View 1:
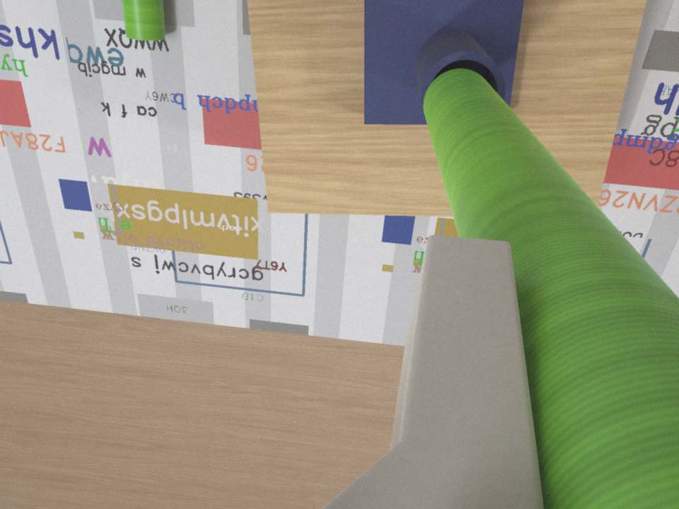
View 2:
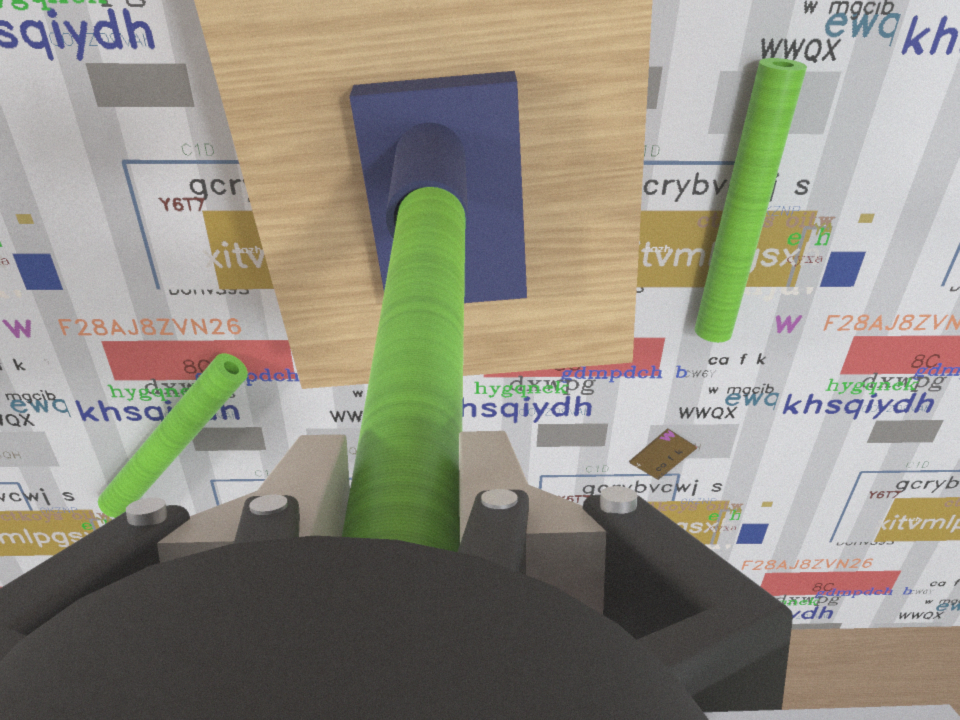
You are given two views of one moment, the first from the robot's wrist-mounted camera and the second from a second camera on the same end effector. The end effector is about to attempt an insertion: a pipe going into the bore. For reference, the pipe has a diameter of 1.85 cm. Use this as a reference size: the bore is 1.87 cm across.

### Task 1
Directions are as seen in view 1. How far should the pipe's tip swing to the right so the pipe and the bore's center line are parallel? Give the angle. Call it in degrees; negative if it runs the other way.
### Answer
1
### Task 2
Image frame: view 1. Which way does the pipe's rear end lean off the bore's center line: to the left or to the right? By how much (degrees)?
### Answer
Right, 1 deg
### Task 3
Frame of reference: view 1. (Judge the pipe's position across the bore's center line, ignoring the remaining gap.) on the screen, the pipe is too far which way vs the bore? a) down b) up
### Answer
a
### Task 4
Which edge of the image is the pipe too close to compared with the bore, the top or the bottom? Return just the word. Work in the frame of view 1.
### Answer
bottom
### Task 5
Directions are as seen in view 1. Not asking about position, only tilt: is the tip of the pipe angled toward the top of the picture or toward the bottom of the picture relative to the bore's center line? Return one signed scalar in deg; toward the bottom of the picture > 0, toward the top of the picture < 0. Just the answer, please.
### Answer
1
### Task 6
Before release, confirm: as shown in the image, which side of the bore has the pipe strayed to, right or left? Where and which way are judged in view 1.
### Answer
Left
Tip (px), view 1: (457, 103)
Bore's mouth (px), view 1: (462, 95)
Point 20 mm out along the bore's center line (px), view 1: (471, 114)
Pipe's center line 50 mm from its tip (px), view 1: (490, 164)
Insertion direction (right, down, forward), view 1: [0.10, -0.49, 0.86]
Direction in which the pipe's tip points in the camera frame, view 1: [0.07, -0.48, 0.87]
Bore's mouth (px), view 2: (427, 219)
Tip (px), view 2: (431, 218)
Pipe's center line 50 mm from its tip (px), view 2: (422, 321)
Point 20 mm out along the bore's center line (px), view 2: (425, 253)
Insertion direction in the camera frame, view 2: [-0.03, -0.59, 0.81]
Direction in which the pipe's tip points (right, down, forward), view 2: [-0.01, -0.60, 0.80]
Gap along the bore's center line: 3.2 mm
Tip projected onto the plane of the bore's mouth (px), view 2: (431, 213)
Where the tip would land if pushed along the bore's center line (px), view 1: (456, 101)
